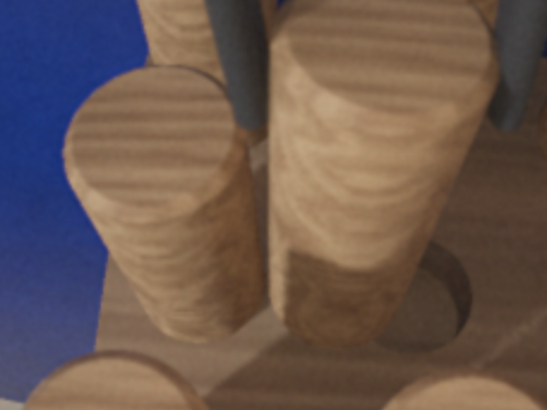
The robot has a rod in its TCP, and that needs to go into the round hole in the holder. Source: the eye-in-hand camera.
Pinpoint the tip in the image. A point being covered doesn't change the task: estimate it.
(335, 289)
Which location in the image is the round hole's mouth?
(410, 293)
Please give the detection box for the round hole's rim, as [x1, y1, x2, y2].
[347, 236, 472, 354]
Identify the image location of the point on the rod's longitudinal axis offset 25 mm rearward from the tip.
(346, 233)
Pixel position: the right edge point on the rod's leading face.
(390, 304)
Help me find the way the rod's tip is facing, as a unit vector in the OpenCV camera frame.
[-0.11, 0.33, 0.94]
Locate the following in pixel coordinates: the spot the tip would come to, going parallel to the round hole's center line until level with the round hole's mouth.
(334, 299)
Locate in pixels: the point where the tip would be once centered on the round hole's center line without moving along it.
(414, 283)
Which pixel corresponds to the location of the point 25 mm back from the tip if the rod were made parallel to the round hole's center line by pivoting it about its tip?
(341, 239)
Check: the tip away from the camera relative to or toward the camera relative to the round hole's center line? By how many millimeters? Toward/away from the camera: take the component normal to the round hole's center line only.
6 mm toward
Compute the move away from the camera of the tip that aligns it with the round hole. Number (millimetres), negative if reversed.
6
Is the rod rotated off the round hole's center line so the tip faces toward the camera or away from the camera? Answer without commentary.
Toward
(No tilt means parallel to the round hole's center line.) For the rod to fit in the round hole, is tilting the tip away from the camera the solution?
Yes
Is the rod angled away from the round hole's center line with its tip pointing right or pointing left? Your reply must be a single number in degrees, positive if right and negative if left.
-1.4
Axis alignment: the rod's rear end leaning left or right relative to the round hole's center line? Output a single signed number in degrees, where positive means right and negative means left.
1.4
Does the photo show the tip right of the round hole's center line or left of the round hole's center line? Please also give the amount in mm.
15 mm left
